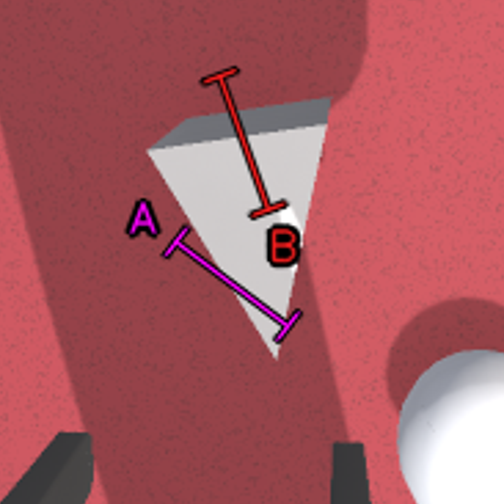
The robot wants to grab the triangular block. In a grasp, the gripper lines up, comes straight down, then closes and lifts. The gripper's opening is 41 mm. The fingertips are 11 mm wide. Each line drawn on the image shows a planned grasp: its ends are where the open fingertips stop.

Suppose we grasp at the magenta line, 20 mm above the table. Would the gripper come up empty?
No.
